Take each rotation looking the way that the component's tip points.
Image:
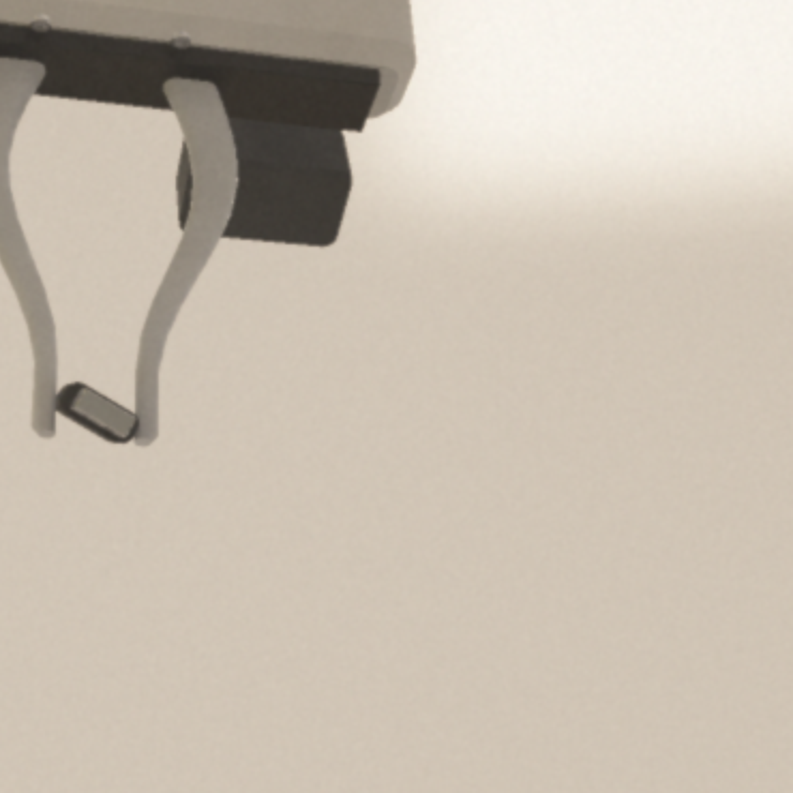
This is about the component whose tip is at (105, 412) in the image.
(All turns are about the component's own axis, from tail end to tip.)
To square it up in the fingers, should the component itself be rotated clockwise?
Yes
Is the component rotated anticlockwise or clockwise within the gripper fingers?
Anticlockwise
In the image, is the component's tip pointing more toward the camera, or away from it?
Toward
